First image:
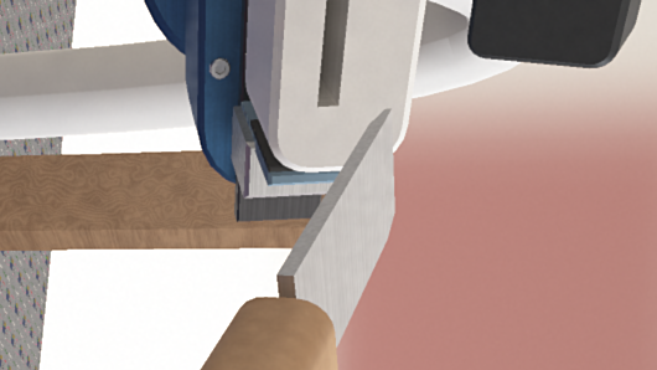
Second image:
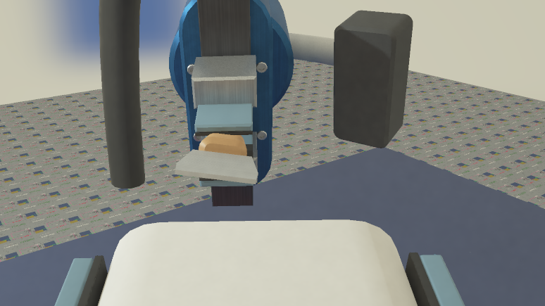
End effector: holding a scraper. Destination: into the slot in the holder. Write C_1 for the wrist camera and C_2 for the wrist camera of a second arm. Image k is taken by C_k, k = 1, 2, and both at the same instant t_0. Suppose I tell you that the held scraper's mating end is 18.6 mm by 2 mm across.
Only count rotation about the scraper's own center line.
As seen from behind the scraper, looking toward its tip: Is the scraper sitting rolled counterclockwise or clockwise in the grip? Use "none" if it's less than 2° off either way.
Counterclockwise

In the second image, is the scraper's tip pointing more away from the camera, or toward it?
Toward
